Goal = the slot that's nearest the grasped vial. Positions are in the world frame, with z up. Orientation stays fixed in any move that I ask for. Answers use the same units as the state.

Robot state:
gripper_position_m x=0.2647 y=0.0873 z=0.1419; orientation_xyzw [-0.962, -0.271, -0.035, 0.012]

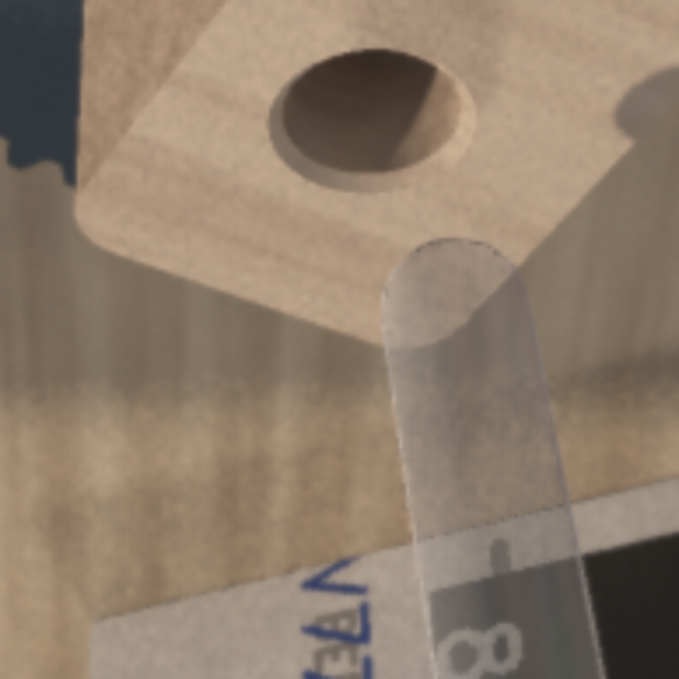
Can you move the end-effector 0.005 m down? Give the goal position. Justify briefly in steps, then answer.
Now at x=0.2647 y=0.0873 z=0.1419
Move by x=0.0000 y=0.0000 z=-0.0050
x: 0.2647 + 0.0000 = 0.2647
y: 0.0873 + 0.0000 = 0.0873
z: 0.1419 - 0.0050 = 0.1369
=> x=0.2647 y=0.0873 z=0.1369

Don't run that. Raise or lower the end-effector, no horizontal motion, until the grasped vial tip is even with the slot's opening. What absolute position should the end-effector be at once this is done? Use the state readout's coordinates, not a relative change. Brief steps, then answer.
Now at x=0.2647 y=0.0873 z=0.1419
Move by x=0.0000 y=0.0000 z=-0.0091
x: 0.2647 + 0.0000 = 0.2647
y: 0.0873 + 0.0000 = 0.0873
z: 0.1419 - 0.0091 = 0.1328
=> x=0.2647 y=0.0873 z=0.1328
